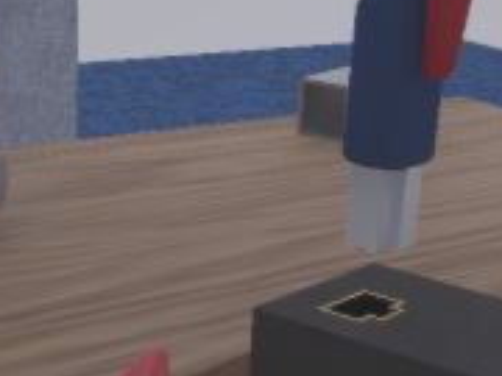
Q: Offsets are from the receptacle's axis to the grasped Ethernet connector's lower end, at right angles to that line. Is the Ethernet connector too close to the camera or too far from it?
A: Too far

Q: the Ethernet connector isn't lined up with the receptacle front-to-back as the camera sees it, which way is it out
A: back, away from the camera

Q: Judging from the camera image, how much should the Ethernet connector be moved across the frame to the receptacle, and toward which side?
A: 2.0 mm toward the left
